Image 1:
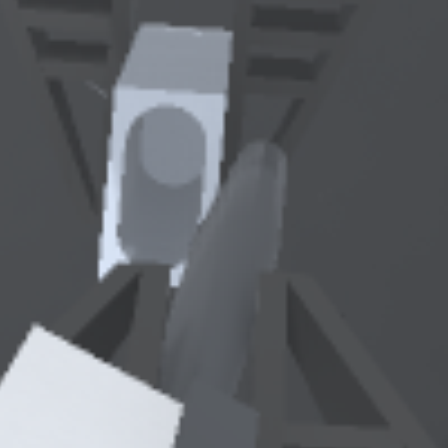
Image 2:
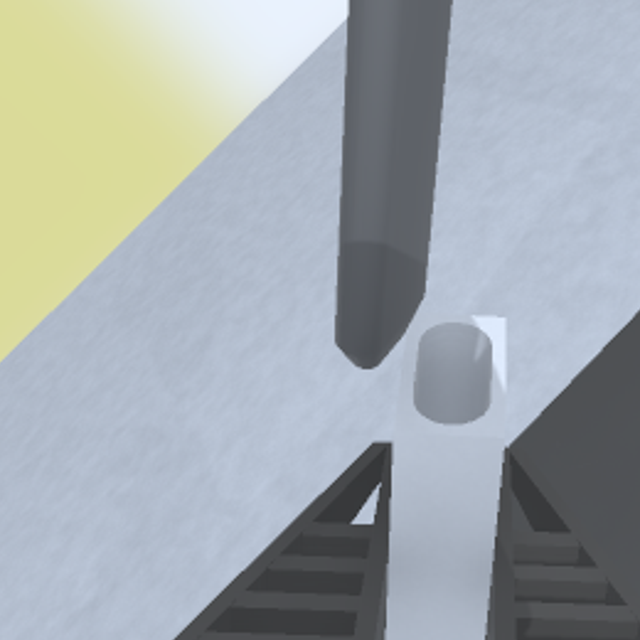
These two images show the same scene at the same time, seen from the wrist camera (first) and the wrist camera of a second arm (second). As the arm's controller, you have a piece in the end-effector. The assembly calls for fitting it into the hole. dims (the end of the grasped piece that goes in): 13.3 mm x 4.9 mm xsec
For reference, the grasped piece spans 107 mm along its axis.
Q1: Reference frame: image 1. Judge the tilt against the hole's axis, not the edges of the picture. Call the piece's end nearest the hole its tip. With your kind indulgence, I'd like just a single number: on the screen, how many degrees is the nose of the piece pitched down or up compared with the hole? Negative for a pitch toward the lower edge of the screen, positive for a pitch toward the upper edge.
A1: -3.3°
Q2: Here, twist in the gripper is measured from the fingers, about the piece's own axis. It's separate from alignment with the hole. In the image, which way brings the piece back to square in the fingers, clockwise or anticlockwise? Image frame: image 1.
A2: anticlockwise
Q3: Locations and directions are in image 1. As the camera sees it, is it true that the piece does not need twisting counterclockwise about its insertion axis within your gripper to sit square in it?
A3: No
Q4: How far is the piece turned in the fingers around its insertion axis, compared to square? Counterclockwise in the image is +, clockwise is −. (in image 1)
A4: -23.7°
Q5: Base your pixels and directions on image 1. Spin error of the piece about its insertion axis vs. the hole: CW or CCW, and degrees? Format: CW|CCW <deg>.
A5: CW 23.6
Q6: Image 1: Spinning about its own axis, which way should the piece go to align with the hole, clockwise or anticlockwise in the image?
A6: It should go anticlockwise.
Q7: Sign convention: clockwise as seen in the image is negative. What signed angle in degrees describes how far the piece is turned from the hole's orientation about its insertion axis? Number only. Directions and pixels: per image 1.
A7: -23.6
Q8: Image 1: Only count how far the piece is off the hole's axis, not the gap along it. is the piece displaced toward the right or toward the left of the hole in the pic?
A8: toward the right
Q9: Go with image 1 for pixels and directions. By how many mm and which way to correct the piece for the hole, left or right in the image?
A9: 8 mm left
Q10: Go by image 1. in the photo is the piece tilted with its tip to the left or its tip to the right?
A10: right
